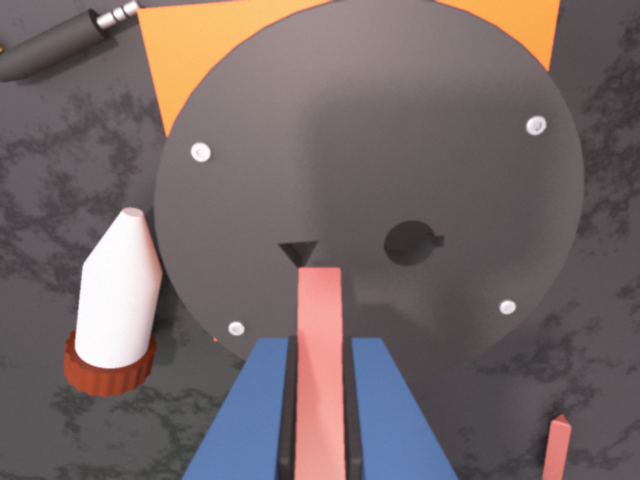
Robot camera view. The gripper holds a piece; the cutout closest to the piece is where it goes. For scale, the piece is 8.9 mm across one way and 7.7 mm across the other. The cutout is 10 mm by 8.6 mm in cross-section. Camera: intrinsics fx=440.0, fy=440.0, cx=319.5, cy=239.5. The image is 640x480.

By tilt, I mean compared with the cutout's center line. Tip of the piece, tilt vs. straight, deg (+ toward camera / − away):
31.9°

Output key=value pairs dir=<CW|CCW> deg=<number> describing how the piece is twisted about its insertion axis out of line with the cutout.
dir=CW deg=4.0

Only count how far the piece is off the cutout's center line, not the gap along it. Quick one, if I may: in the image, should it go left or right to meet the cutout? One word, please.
left

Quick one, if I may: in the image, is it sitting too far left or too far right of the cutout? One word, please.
right

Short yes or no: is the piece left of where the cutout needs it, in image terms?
No

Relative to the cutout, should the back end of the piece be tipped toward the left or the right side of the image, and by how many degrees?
Toward the right side, 1.8 degrees

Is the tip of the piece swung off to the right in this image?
Yes.

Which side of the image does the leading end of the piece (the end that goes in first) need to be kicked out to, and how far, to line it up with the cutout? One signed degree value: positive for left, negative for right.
1.8°
